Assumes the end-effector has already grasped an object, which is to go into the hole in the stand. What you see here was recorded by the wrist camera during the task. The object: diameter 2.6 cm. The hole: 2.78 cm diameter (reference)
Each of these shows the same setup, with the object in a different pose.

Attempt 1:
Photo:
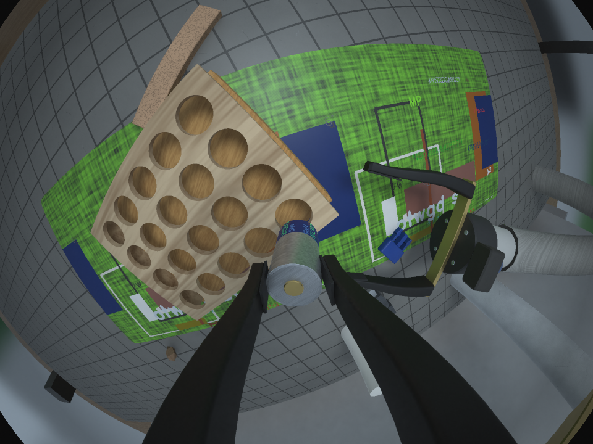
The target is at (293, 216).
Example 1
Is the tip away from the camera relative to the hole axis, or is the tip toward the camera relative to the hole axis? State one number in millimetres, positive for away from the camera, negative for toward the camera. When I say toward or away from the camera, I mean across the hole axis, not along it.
5.2

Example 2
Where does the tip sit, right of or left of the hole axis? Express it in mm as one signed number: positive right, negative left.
0.5
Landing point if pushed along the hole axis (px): (295, 222)

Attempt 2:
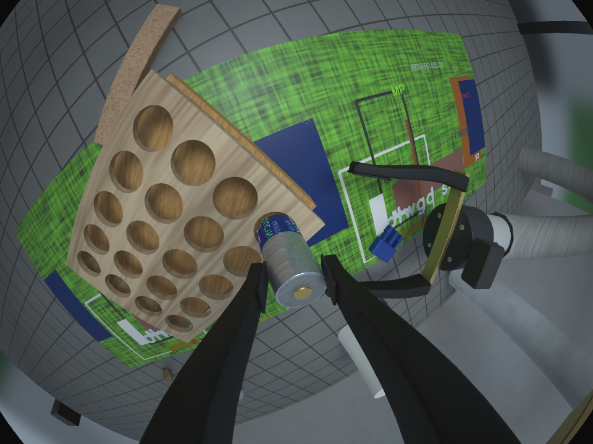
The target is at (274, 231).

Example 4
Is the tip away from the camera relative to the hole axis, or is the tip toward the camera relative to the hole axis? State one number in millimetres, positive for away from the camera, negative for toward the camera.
-1.8

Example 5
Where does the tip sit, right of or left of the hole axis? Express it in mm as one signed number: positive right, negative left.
1.1
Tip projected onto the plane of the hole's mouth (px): (276, 228)

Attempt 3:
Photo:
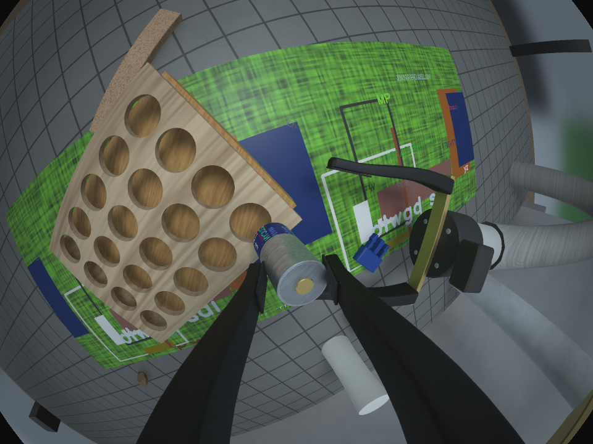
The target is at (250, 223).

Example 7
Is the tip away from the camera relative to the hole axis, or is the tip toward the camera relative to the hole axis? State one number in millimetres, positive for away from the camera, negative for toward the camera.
11.6

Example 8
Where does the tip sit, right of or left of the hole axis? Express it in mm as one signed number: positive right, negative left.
13.3
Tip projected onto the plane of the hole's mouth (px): (272, 237)

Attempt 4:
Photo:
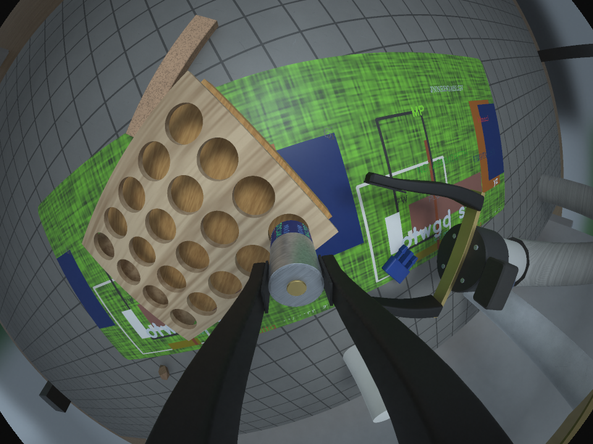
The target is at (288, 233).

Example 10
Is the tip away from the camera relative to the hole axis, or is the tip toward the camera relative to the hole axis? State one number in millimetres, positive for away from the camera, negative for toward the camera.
1.6

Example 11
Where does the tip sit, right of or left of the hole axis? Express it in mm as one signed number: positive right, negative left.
1.2
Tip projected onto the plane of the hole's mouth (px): (290, 235)
